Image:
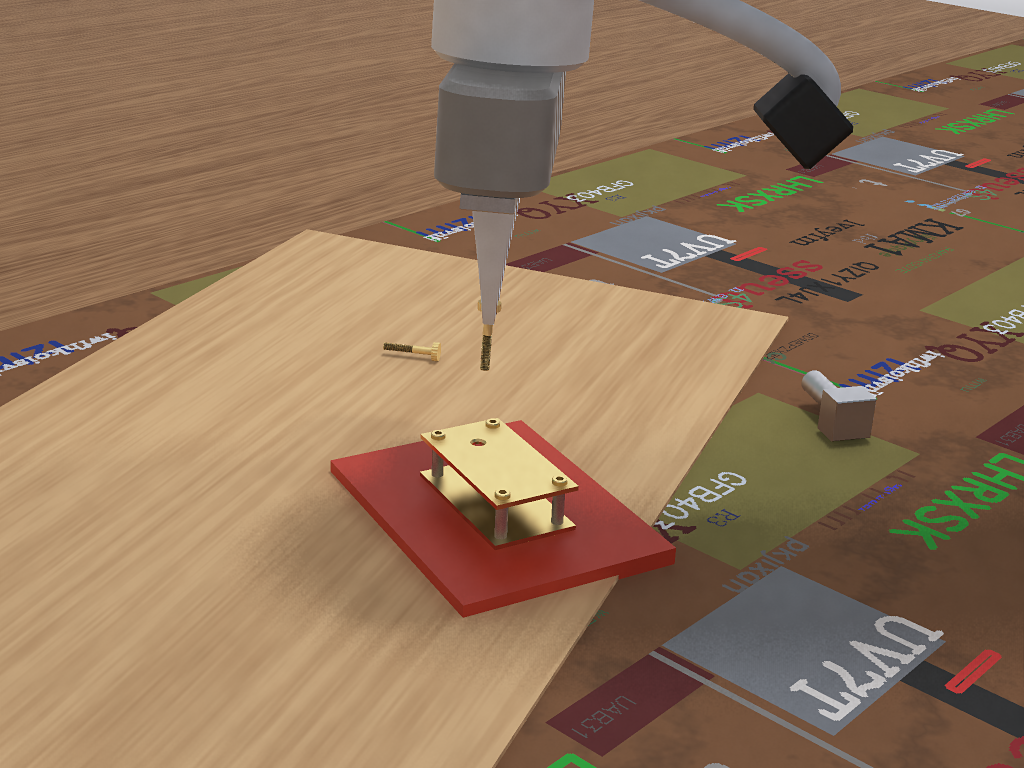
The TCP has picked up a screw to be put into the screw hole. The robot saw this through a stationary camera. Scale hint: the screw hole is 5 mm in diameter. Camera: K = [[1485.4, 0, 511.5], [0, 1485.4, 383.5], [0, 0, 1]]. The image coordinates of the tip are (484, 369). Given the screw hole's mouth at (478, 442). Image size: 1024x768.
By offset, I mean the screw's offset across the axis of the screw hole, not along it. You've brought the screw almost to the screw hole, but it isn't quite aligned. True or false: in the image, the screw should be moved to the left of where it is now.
True
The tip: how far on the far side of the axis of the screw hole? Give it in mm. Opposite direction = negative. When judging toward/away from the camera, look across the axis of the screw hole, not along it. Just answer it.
0.0
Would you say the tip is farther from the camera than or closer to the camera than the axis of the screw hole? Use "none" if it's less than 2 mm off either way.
none
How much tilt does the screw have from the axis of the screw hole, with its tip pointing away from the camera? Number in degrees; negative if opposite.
-4
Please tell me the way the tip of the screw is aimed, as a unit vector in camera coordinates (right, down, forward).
[-0.08, 0.93, 0.36]
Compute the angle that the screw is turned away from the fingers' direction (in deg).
0
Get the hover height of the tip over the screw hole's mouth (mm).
33.5
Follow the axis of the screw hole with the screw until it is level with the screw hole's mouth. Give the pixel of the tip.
(482, 442)
